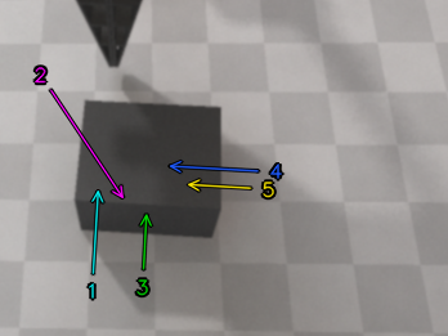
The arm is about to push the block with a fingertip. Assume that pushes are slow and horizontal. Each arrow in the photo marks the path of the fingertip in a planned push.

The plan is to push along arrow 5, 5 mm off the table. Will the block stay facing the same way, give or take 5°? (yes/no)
yes
